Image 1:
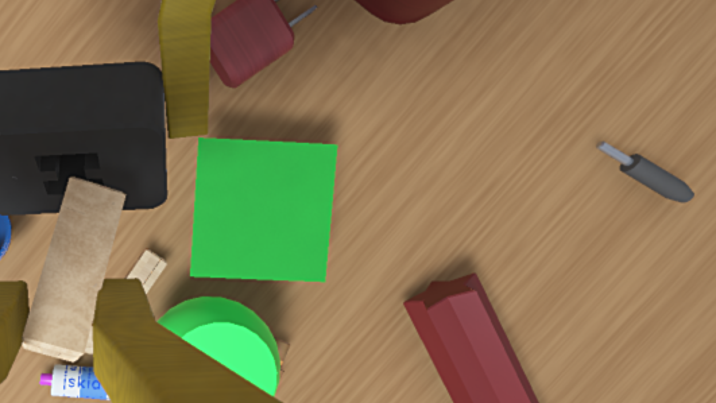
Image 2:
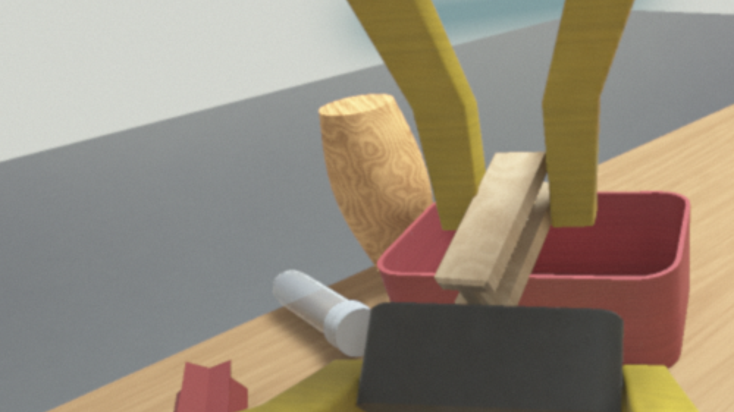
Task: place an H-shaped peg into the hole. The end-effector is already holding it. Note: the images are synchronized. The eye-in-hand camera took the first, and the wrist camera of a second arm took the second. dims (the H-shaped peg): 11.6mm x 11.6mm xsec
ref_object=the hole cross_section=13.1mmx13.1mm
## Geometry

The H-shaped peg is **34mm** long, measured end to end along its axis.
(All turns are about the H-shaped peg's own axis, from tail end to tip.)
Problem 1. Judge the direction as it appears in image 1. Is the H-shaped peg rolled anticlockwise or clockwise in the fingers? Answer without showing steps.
Clockwise
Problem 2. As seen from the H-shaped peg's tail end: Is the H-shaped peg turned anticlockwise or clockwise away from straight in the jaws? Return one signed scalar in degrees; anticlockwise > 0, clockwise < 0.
-12
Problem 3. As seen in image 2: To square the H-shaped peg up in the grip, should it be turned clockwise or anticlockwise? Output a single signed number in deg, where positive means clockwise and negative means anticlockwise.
12
